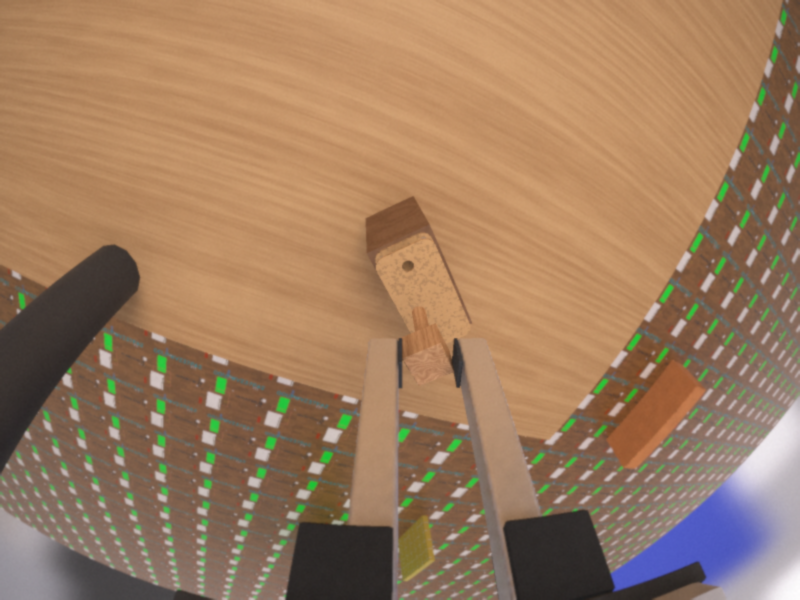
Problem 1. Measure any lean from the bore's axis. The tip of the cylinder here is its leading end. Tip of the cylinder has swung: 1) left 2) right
2
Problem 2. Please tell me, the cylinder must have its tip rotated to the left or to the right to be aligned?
To the left.
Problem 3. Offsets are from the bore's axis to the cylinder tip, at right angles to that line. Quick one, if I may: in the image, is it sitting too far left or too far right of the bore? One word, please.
left
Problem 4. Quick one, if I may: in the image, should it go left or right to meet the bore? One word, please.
right
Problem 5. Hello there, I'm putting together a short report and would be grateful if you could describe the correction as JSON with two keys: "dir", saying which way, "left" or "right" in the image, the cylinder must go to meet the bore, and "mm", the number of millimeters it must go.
{"dir": "right", "mm": 1.1}
